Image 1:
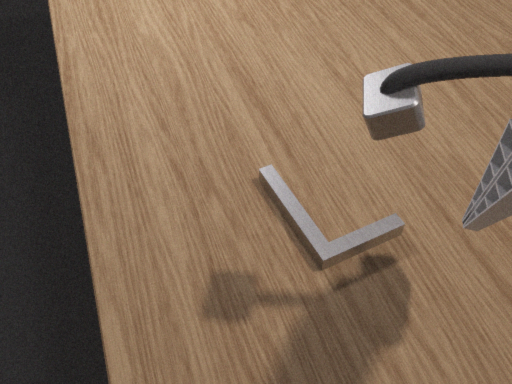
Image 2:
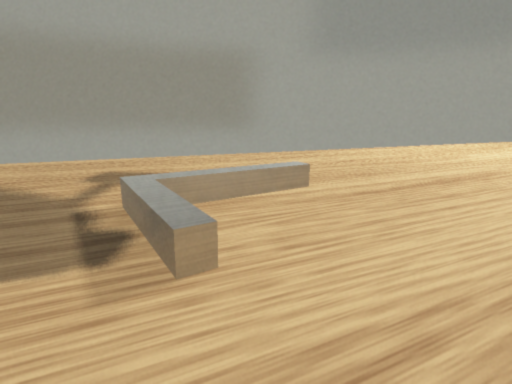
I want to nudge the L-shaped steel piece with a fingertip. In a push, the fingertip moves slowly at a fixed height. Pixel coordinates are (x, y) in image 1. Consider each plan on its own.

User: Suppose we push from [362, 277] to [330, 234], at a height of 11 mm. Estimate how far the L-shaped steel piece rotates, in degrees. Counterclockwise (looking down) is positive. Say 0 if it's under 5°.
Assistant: 0

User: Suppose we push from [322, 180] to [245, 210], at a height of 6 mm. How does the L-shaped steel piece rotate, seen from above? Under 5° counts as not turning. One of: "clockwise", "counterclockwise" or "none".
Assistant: counterclockwise

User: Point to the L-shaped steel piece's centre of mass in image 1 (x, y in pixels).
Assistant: [320, 222]

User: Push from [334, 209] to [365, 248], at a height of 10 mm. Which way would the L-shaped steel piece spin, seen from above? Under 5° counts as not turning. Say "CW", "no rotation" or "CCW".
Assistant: CW

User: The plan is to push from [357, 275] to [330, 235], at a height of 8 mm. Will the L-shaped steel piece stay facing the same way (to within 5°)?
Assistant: Yes

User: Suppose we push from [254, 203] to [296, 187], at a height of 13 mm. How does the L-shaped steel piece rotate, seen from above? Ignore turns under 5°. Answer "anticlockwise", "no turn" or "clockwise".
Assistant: clockwise

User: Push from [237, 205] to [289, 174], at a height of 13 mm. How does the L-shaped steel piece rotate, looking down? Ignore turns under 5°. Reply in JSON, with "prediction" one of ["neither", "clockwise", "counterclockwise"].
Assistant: {"prediction": "clockwise"}

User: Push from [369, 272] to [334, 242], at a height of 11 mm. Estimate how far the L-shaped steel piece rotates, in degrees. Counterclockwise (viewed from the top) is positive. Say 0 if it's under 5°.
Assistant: 0
